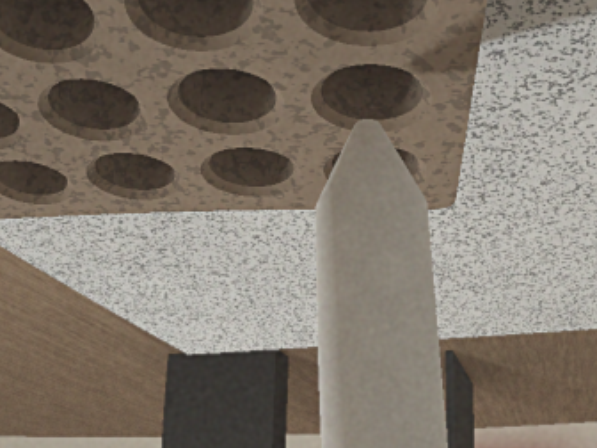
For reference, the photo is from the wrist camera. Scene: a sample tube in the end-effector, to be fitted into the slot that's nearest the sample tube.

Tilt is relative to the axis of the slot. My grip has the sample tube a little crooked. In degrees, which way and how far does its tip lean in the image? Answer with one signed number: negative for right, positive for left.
4°
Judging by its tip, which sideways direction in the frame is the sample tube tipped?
Left
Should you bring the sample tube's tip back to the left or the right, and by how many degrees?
The right, 4°
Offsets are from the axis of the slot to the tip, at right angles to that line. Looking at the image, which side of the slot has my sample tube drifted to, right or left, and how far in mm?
Left, 0.7 mm
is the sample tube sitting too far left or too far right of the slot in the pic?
too far left
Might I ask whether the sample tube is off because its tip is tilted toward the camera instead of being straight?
No
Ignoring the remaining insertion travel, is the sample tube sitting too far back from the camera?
No.
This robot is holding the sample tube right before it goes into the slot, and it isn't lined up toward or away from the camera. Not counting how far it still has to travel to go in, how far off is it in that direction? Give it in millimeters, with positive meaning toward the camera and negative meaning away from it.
+6.2 mm
